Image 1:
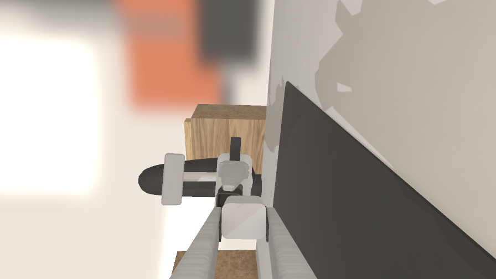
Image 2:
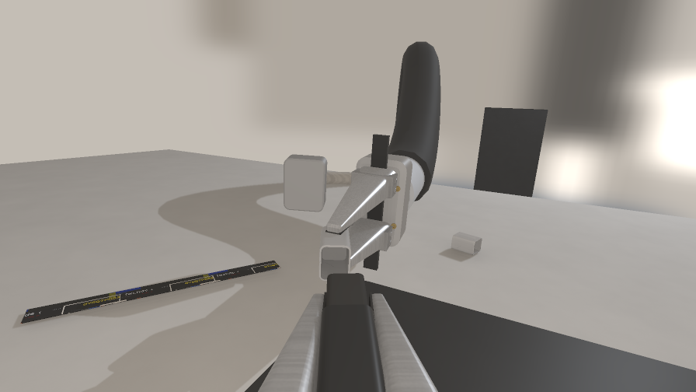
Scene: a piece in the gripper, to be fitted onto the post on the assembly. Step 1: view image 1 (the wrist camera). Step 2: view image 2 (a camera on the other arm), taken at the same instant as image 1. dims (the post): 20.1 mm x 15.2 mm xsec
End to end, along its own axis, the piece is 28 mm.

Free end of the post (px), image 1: [228, 202]
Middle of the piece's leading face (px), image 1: [244, 210]
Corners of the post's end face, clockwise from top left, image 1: [216, 192], [240, 193], [239, 212], [215, 211]
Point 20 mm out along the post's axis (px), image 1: [226, 207]
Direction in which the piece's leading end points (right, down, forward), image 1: [-0.02, 0.09, 1.00]
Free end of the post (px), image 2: [345, 294]
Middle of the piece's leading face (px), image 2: [334, 263]
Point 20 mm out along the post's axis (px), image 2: [344, 270]
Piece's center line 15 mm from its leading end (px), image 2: [334, 251]
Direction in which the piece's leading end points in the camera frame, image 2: [0.05, 0.30, -0.95]
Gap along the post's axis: 50.2 mm
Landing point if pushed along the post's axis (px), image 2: [334, 321]
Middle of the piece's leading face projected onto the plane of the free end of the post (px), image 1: [244, 197]

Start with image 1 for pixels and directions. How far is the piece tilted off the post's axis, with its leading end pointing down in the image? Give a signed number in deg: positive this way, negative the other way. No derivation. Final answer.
1

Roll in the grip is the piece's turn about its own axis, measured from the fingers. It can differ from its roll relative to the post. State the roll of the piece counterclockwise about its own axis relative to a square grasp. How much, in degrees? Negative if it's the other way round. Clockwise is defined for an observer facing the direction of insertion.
0

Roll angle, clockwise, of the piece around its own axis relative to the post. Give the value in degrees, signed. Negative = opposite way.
-3

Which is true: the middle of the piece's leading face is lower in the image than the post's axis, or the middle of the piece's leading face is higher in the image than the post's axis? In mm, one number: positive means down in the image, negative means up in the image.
-4.0

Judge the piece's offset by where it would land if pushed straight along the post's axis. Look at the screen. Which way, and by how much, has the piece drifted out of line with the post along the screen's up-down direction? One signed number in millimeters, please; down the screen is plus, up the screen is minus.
-4.0 mm

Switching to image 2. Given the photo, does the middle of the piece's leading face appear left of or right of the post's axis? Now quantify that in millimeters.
Left, 4.9 mm

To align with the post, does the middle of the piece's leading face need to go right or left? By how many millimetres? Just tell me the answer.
Right, 4.9 mm
